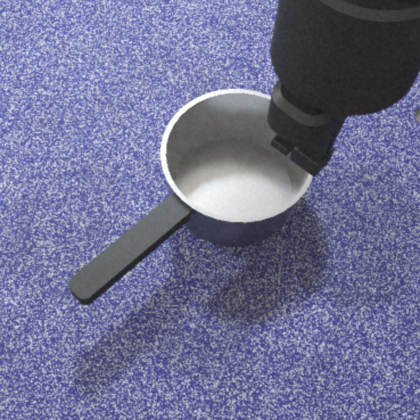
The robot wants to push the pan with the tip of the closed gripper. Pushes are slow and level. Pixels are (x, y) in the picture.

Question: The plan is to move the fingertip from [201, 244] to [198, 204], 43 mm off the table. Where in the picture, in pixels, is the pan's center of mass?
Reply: [228, 181]

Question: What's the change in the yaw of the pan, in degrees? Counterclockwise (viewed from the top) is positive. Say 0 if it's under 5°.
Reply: -14
